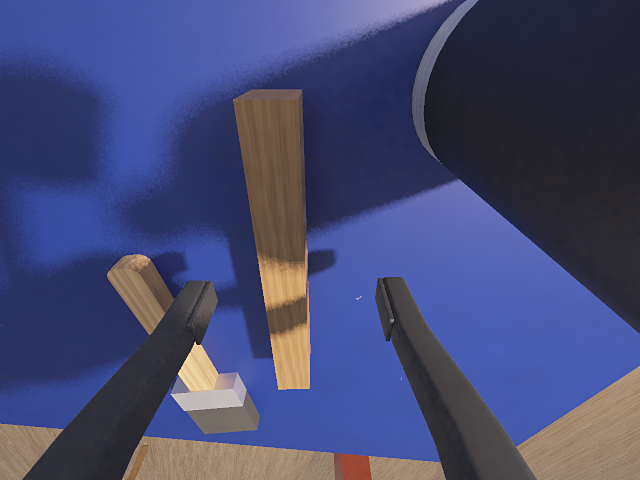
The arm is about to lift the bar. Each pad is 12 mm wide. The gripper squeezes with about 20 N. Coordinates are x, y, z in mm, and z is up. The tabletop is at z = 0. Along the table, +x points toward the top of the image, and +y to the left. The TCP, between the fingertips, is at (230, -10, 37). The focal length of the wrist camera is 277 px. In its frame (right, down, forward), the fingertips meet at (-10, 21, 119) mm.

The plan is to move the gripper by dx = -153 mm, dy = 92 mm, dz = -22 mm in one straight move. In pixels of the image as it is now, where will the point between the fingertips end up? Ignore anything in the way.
(191, 411)

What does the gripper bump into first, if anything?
The bar
